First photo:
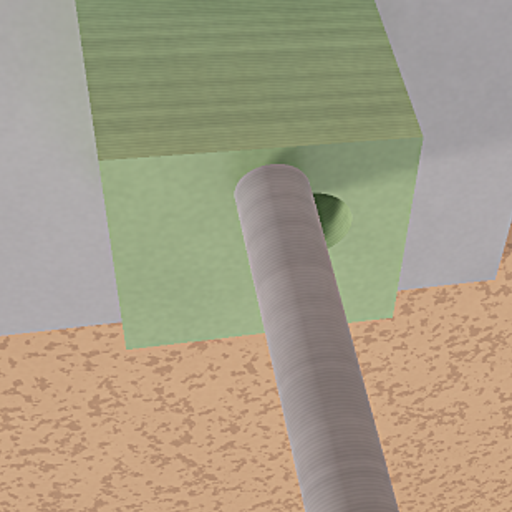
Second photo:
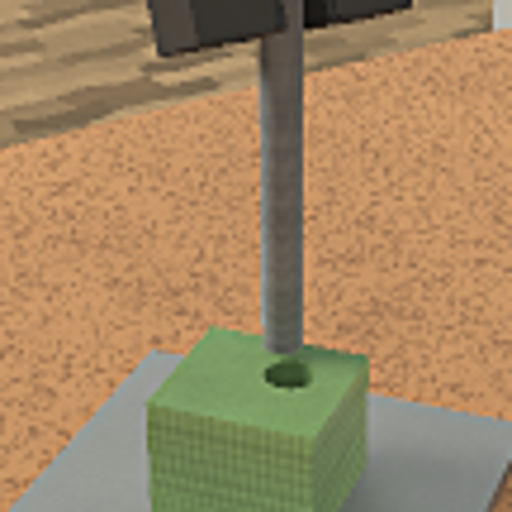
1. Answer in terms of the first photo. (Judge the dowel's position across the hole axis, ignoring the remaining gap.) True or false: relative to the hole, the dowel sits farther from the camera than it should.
False
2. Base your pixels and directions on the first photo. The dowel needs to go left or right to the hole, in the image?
Right
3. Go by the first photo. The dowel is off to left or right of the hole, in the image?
Left
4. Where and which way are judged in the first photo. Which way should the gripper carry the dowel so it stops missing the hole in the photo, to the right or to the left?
It should carry it to the right.
